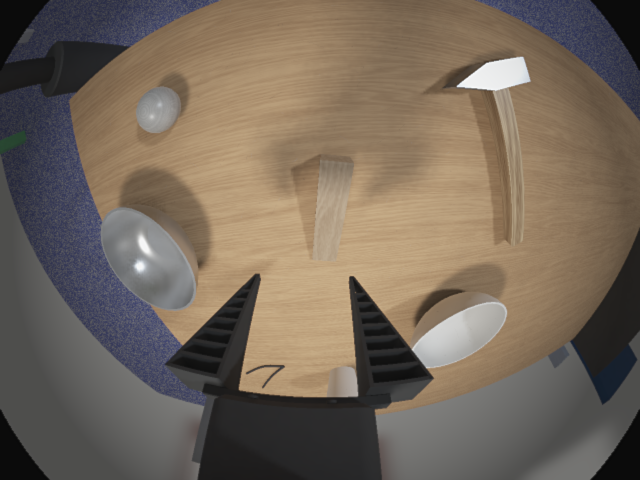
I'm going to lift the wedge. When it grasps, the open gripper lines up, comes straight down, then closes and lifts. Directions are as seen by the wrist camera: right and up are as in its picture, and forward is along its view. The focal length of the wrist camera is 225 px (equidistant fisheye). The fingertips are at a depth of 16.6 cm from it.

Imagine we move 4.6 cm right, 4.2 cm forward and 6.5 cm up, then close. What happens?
A finger hits the wedge on the way in.

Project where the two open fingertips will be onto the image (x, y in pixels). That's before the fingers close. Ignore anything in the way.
(320, 200) and (390, 202)

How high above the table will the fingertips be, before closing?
1.2 cm

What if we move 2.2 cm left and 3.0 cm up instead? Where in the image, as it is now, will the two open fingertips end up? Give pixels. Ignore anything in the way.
(233, 237) and (319, 239)

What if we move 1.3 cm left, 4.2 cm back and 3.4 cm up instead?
(221, 229) and (336, 231)

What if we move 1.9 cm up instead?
(259, 251) and (349, 253)

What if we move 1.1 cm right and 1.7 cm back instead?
(269, 281) and (367, 283)
